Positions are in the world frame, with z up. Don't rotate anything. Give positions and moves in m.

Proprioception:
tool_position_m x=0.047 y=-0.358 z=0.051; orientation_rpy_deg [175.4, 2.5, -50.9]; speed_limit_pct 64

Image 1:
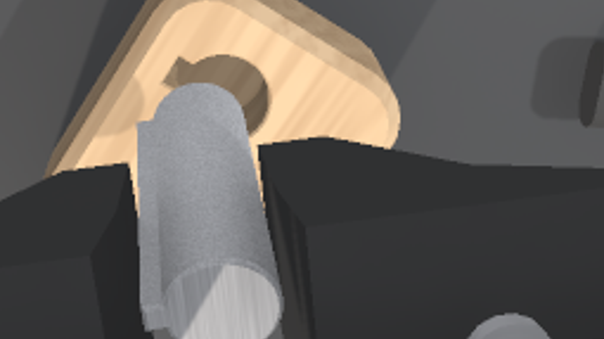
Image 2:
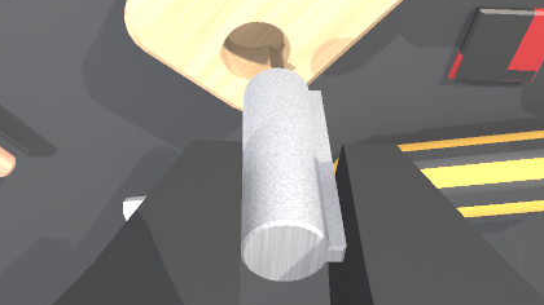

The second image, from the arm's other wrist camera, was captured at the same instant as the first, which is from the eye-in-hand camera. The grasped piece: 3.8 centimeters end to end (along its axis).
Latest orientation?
[175.4, 2.5, -50.9]
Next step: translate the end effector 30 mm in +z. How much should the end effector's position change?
x=0.000 y=0.000 z=0.030
